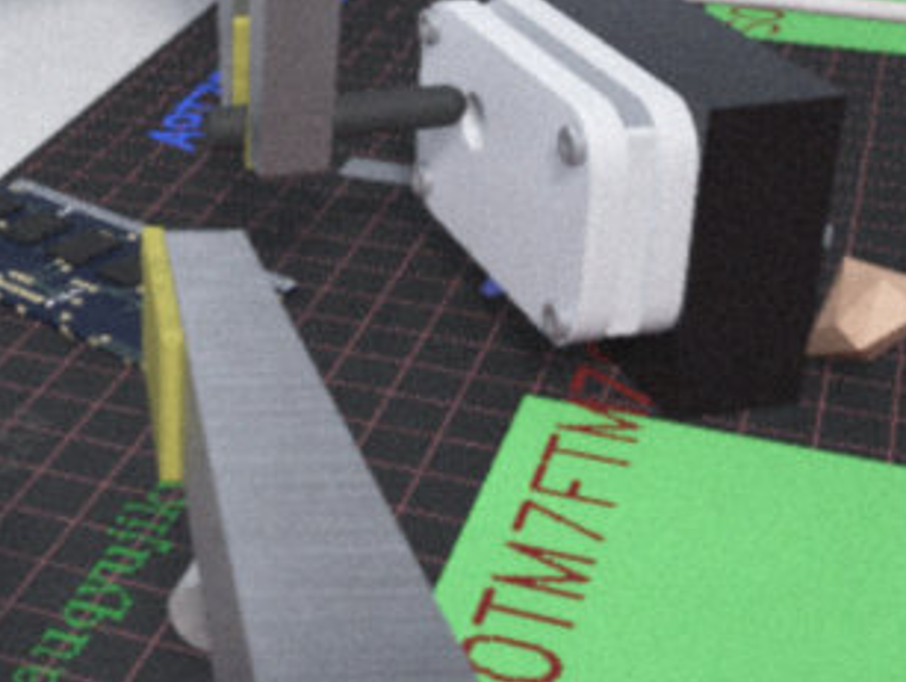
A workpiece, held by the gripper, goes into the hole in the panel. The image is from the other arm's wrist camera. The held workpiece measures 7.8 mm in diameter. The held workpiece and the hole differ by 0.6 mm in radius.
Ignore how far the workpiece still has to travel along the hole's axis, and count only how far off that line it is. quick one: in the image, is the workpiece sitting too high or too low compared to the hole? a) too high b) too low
a

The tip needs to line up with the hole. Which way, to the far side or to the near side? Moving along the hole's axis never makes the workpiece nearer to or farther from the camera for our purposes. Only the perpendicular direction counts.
Near side

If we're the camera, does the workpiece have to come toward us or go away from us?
toward us
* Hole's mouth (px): [473, 121]
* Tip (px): [465, 103]
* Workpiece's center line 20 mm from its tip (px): [358, 114]
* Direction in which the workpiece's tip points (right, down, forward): [0.98, -0.11, 0.16]
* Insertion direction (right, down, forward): [0.98, -0.11, 0.16]
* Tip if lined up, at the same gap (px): [473, 121]
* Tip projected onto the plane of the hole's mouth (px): [466, 103]
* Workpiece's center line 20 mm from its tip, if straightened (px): [358, 114]
